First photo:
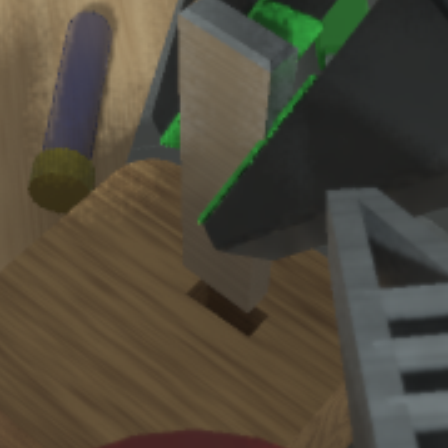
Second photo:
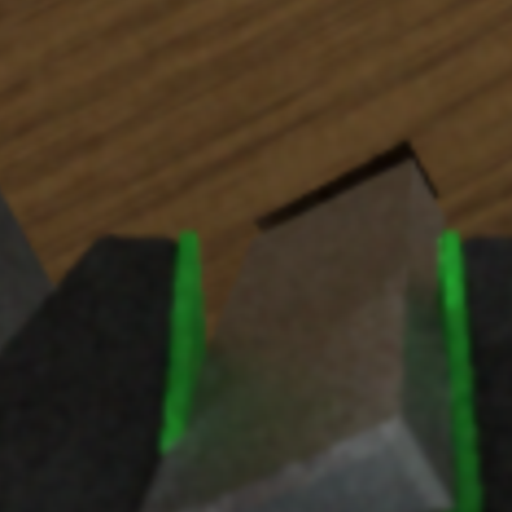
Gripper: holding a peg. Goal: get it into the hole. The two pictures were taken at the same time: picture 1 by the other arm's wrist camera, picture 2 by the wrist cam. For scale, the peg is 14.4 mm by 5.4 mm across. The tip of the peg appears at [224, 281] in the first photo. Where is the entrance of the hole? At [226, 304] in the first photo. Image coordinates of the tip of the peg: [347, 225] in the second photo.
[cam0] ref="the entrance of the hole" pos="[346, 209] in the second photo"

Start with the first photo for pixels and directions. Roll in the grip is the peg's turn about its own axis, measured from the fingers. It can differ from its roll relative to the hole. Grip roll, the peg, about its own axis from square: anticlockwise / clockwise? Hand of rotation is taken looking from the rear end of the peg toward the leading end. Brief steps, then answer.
Across its leading end, its midline runs from [196, 260] to [253, 302]
Square in the fingers, that would run from [211, 252] to [238, 311]
So it's rolled about 29° anticlockwise
=> anticlockwise

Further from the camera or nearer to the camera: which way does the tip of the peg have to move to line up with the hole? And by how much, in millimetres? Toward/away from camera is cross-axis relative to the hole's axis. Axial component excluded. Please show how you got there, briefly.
Leading end at [224, 281], hole at [226, 304]
Gap along the axis ≈ 7.3 mm
Pushed straight in, it lands at [226, 305]
Its miss has a component of 0.3 px nearer to the camera
Scale that way ≈ 4.7 px/mm
Offset = 0.3 / 4.7 = 0.1 mm
=> 0.1 mm further

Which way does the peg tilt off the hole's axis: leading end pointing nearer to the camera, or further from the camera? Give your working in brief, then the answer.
Leading end at [224, 281]
50 mm back along its center line: [235, 68]
If it were straight, that would be at [204, 57]
The difference has a component of 12.3 px nearer to the camera
At about 5.52 px/mm, that's 12.3 / 5.52 = 2.2 mm
Its rear end leans asin(2.2 / 50) = 3° that way, so its leading end points further from the camera
=> further

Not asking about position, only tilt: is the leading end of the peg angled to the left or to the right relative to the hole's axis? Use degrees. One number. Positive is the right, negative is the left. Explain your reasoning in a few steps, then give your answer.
Leading end at [224, 281]
50 mm back along its center line: [235, 68]
If it were straight, that would be at [204, 57]
The difference has a component of 29.9 px to the right
At about 7.94 px/mm, that's 29.9 / 7.94 = 3.8 mm
Its rear end leans asin(3.8 / 50) = 4° that way, so its leading end points to the left
=> -4

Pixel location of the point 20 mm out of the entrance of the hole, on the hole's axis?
[220, 236]

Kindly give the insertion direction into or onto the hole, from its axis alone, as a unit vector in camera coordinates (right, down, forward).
[0.03, 0.55, 0.84]

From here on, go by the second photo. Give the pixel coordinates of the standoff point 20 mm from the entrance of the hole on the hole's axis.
[351, 261]

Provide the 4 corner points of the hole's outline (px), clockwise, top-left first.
[254, 221], [407, 138], [439, 195], [286, 277]

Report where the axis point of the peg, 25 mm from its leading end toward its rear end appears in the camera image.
[329, 323]

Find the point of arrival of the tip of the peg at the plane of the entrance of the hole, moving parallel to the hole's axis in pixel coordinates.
[346, 208]

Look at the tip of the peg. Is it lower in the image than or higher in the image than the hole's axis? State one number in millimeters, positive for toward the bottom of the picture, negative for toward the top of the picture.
0.0
